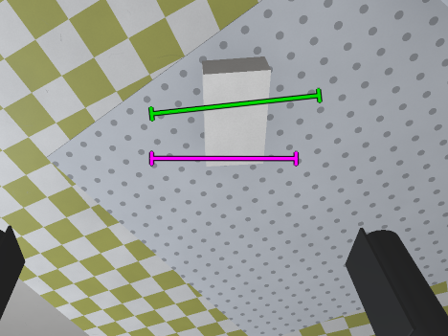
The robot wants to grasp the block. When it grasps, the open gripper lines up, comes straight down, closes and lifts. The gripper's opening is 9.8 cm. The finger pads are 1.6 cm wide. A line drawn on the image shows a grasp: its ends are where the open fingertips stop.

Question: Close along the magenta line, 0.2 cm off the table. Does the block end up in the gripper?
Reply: No
